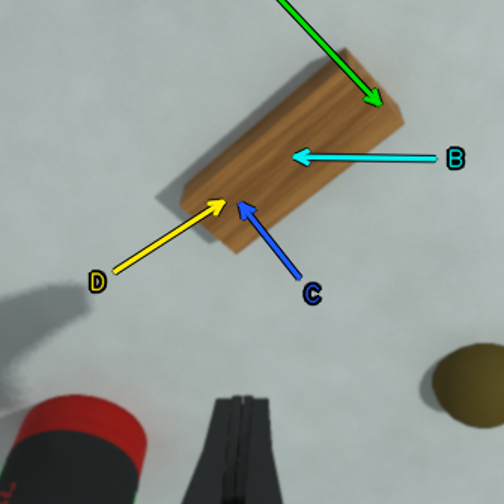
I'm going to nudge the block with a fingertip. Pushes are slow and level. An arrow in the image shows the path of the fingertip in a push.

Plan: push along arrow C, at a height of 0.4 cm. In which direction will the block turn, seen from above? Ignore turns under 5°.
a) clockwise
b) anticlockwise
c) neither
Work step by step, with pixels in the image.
The push goes from [298, 277] to [241, 204].
In the image, it goes mostly up.
The center of mass is at [288, 156].
The push's line passes left of the center of mass.
Pushing up, left of the center of mass, turns it clockwise.
Answer: a
